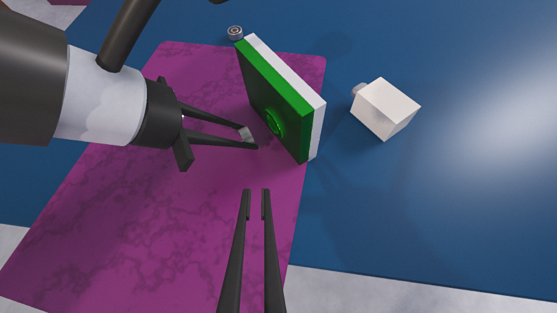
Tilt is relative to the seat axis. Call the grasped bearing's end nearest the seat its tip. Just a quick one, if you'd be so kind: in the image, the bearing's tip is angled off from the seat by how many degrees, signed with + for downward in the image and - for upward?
+4.9°
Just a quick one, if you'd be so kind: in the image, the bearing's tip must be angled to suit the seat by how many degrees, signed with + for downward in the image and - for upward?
-4.9°
